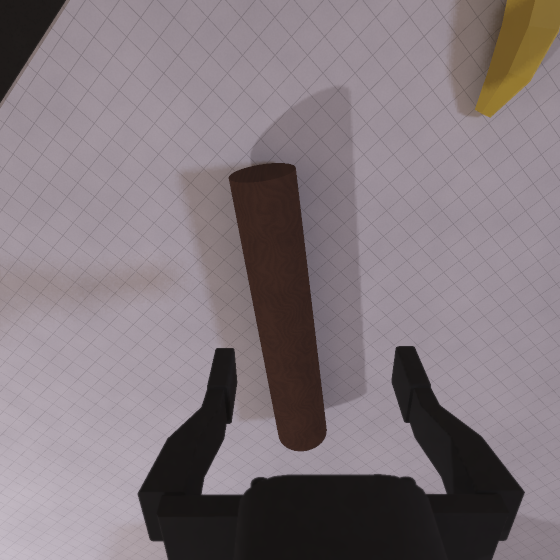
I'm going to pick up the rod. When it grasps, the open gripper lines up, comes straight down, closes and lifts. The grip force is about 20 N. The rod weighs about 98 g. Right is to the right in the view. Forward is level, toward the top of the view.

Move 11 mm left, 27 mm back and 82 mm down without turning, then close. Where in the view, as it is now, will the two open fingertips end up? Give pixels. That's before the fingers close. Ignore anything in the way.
(232, 312) and (337, 311)

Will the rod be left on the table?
No.

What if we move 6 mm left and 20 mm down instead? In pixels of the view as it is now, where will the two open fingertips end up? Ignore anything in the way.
(226, 336) and (368, 335)

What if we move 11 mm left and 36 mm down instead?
(220, 315) and (352, 314)
